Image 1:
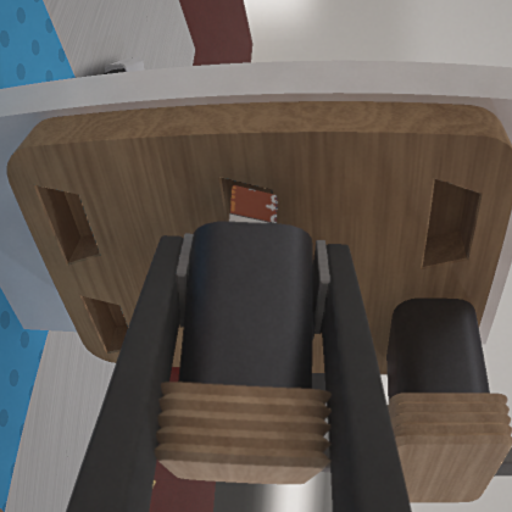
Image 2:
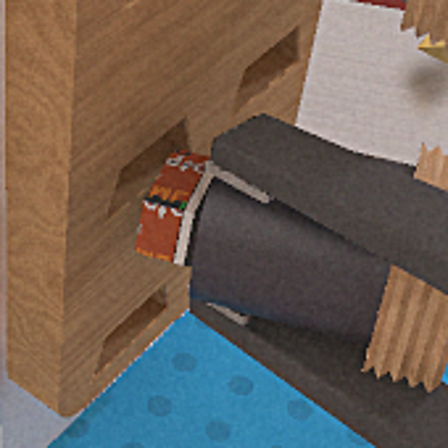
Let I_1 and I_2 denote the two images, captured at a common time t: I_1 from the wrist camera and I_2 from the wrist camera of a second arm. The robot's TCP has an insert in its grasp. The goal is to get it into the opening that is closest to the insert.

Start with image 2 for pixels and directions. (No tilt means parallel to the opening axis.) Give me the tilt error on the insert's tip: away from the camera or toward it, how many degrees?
Toward the camera, 11.6°
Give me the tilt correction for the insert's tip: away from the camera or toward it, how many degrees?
Away from the camera, 11.6°
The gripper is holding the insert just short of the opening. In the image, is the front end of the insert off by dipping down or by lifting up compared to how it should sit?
down
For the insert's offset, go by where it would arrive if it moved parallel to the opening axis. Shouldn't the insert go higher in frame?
Yes
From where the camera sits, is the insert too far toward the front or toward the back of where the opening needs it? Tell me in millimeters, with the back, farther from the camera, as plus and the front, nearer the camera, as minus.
-8 mm
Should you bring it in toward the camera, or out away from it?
Out away from it
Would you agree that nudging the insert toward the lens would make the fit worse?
Yes
